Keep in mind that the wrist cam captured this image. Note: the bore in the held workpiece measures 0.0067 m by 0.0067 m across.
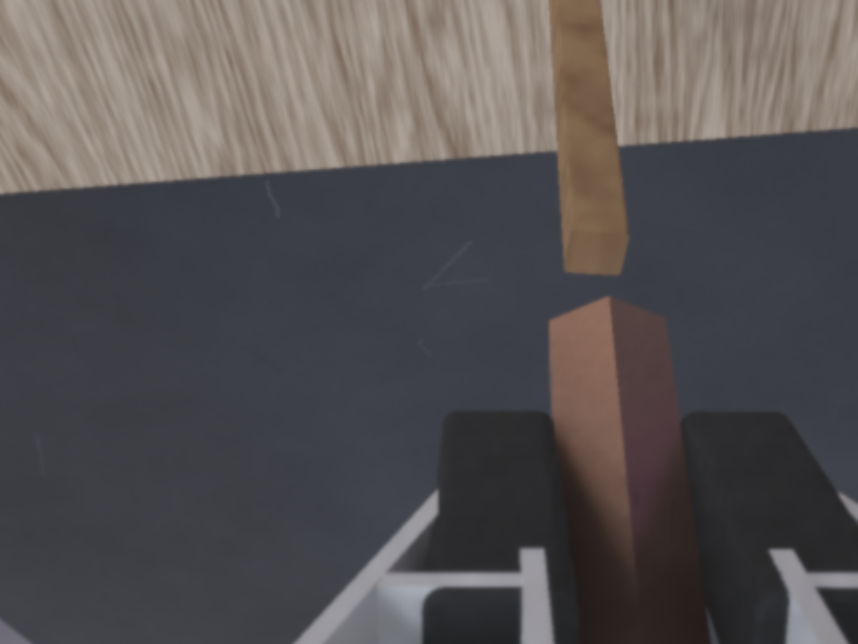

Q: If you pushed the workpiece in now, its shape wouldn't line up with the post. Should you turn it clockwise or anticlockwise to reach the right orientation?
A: Turn it clockwise.

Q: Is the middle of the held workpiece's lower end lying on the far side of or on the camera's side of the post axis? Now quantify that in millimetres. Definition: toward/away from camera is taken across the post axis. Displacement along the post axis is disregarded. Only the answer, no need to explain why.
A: far side, 4.2 mm

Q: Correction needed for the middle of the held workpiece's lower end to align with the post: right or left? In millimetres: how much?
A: left, 0.2 mm

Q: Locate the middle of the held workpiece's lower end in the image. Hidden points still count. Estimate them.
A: (605, 339)

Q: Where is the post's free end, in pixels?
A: (596, 253)

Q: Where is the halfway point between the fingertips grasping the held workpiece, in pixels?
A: (614, 466)

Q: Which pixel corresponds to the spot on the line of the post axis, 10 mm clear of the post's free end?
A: (602, 320)

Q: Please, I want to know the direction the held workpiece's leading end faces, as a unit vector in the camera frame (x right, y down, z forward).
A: [0.00, -0.73, 0.68]

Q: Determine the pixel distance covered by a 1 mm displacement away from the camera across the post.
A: 6.5

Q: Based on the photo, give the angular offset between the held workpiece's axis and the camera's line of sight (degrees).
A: 48.5 degrees

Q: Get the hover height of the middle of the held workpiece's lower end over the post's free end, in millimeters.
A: 8.9 mm

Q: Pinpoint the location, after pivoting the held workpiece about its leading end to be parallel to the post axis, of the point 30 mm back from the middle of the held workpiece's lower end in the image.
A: (628, 591)

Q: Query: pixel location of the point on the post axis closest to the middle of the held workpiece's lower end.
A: (601, 312)

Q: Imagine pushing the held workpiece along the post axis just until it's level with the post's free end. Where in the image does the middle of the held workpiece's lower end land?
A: (600, 280)

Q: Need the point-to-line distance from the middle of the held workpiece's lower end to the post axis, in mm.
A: 4.2 mm
